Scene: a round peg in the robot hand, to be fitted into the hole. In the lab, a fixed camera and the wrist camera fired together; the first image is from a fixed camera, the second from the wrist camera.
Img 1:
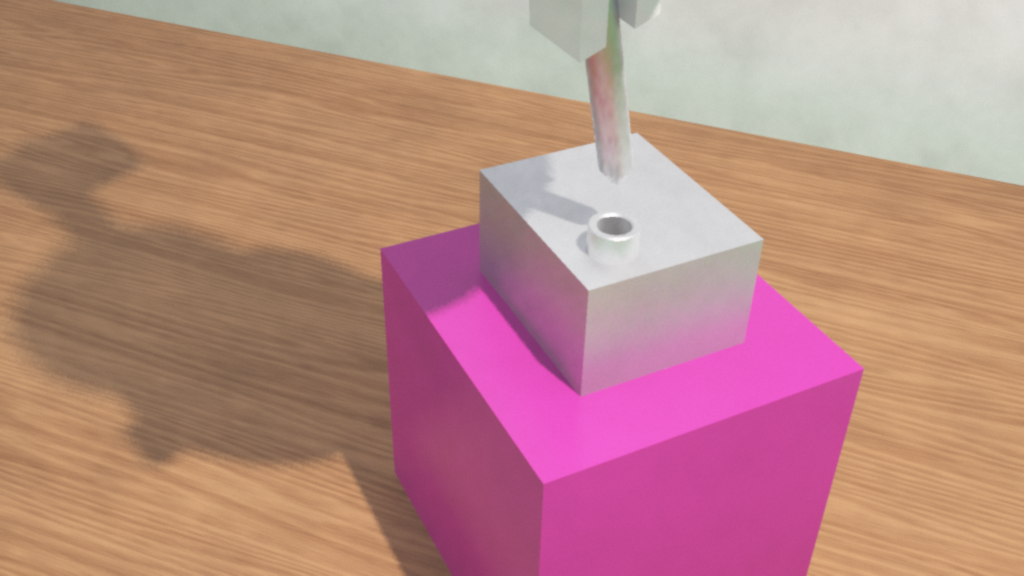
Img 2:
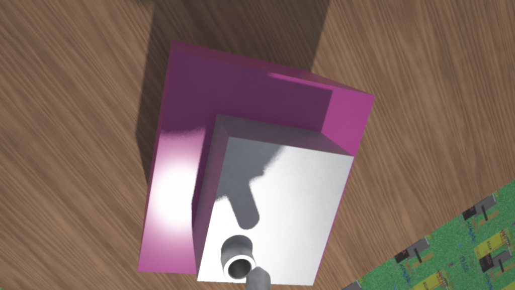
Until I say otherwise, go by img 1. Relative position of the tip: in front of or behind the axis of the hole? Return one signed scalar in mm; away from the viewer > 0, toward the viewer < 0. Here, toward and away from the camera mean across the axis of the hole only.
9
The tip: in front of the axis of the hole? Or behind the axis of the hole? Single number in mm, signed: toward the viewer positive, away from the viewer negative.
-9
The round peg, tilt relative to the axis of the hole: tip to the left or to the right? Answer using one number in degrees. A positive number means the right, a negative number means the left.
9
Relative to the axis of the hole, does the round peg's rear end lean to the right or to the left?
Left
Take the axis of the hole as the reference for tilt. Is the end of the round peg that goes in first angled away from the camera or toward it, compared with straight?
away
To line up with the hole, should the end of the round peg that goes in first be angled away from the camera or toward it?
toward
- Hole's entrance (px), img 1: (614,224)
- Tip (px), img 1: (617,181)
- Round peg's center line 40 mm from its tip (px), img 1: (605,72)
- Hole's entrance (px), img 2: (239,269)
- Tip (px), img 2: (258,269)
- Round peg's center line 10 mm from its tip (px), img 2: (258,284)
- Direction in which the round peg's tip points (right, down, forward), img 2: [-0.01, -0.32, 0.95]
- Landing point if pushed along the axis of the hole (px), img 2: (253,256)
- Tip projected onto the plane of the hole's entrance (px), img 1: (615,208)
